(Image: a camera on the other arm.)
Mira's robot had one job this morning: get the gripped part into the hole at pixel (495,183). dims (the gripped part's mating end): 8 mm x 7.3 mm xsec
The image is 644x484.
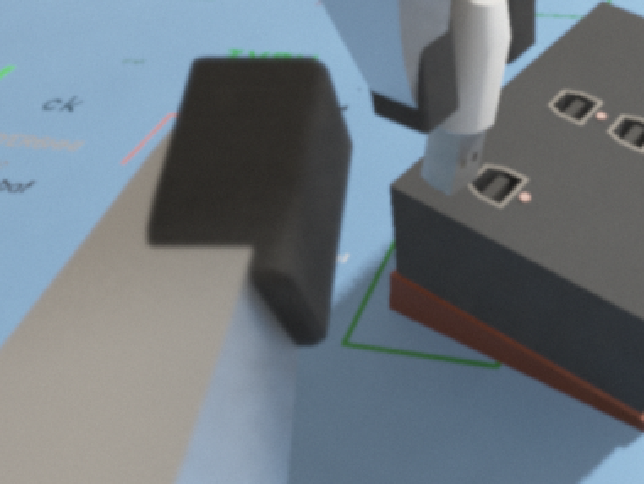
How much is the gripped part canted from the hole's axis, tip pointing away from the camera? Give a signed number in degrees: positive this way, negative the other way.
-12.7

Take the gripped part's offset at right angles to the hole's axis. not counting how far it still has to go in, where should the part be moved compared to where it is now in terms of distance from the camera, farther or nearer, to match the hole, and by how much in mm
farther, 7.6 mm

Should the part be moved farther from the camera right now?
Yes

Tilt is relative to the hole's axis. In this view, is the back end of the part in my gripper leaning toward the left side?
No

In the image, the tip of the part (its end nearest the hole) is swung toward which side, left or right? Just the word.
left

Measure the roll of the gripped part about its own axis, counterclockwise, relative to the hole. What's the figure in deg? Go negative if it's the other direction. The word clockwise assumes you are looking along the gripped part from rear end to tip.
0.0
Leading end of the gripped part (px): (446, 180)
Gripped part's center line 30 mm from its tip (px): (474, 15)
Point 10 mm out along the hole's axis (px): (497, 143)
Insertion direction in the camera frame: [-0.07, 0.69, 0.72]
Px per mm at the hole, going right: 5.2
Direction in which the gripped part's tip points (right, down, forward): [-0.20, 0.82, 0.53]

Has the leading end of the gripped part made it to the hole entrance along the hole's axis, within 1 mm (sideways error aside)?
No
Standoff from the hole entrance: 0.78 cm
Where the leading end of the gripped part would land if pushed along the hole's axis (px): (447, 210)
